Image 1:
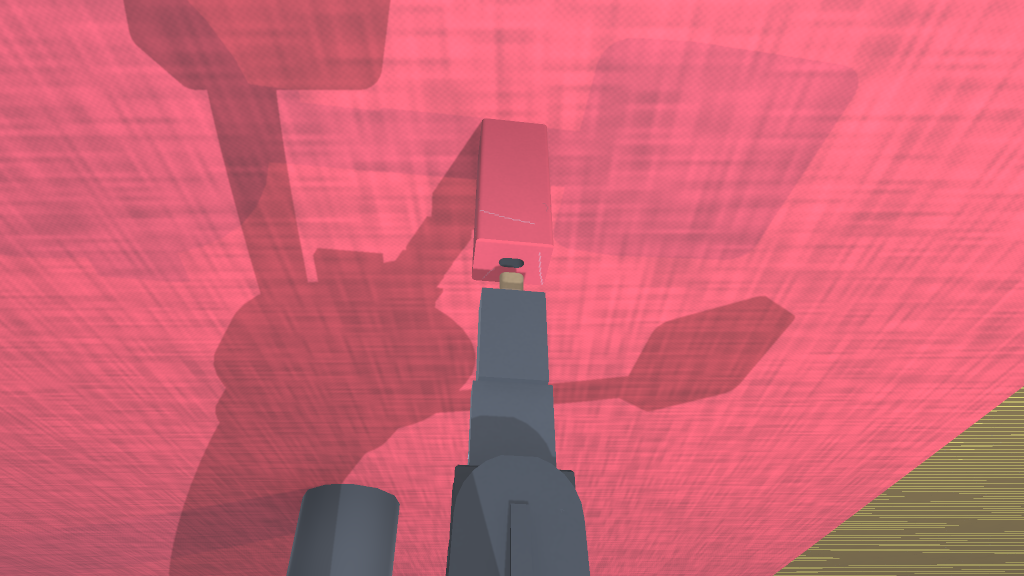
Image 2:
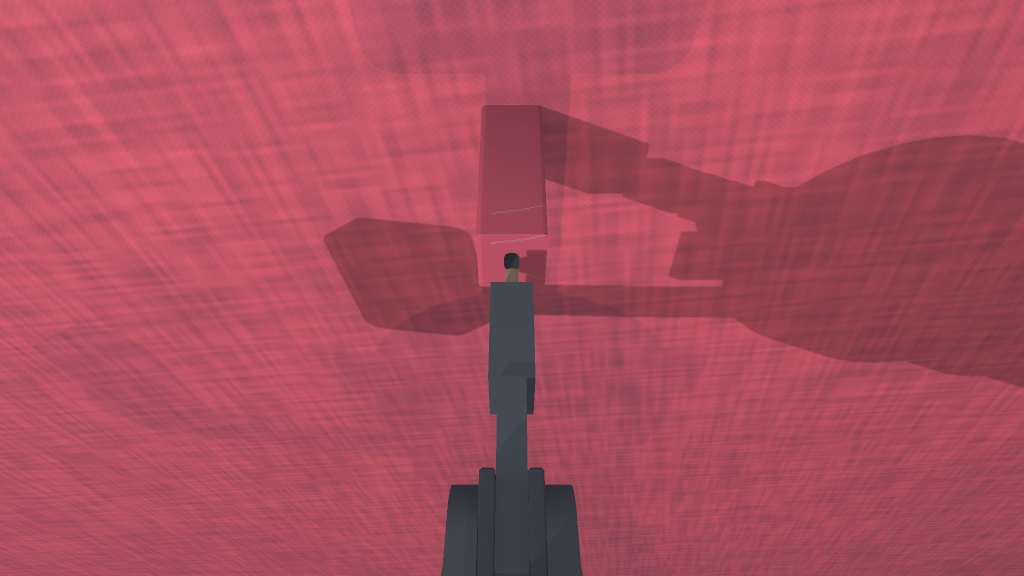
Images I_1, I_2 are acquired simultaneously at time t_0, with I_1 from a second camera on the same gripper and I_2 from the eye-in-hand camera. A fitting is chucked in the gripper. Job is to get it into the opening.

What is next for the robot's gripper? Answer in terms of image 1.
It's lined up and straight, so push it straight in.

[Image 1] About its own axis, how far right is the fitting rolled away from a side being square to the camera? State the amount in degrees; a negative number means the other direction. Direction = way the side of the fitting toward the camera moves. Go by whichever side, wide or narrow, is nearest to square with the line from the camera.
7

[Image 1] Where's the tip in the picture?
x=511, y=276

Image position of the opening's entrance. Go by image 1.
x=511, y=262

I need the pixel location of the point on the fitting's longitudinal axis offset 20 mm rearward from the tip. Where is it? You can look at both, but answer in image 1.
x=511, y=353

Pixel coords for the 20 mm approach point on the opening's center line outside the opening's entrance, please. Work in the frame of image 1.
x=511, y=337

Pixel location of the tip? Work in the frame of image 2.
x=511, y=276

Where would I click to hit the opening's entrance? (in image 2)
x=511, y=261

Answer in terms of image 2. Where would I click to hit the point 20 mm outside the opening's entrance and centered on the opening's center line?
x=511, y=341

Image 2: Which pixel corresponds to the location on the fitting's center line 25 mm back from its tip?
x=511, y=382

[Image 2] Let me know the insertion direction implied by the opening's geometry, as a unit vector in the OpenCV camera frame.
[0.00, -0.79, 0.62]

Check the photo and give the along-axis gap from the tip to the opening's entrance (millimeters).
3.9

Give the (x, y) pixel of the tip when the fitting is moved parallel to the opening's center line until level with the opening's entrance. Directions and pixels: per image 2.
x=511, y=261

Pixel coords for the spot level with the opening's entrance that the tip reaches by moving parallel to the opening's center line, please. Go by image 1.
x=511, y=262
